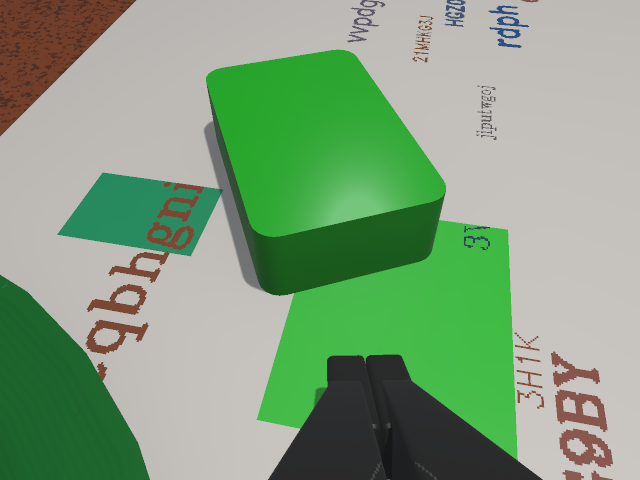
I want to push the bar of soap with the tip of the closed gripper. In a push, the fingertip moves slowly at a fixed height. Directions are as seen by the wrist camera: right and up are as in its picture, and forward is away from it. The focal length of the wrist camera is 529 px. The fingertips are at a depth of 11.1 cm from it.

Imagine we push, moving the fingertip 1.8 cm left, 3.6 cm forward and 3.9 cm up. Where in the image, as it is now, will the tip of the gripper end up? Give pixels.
[287, 201]

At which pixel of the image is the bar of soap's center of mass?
[312, 156]

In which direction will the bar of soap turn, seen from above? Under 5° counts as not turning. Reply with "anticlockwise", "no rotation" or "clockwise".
clockwise
